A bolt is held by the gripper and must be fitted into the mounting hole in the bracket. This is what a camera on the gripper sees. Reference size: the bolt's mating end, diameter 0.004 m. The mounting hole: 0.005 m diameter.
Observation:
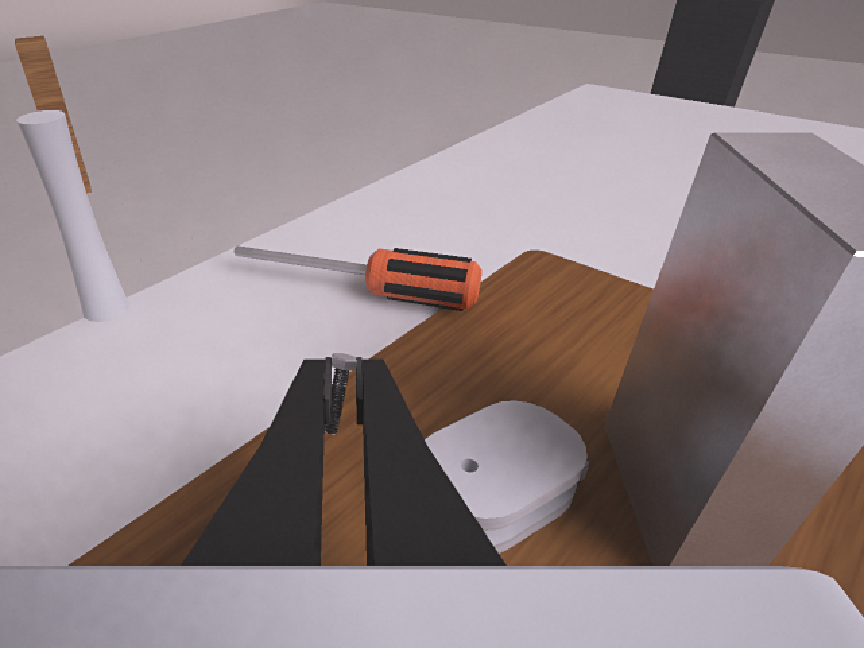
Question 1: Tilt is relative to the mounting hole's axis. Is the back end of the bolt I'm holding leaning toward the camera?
No.
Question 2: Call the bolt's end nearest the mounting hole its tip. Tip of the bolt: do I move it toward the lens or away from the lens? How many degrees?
Away from the lens, 26°
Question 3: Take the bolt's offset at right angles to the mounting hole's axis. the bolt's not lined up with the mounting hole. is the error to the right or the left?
to the left
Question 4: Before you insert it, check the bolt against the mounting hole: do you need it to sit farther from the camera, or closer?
Farther
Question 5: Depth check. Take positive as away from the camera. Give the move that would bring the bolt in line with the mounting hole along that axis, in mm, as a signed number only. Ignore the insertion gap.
+9
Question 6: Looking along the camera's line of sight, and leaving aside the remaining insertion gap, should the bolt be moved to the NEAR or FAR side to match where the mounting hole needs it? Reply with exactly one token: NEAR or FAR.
FAR
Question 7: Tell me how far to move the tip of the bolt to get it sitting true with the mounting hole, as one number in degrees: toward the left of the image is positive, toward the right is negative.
-9°
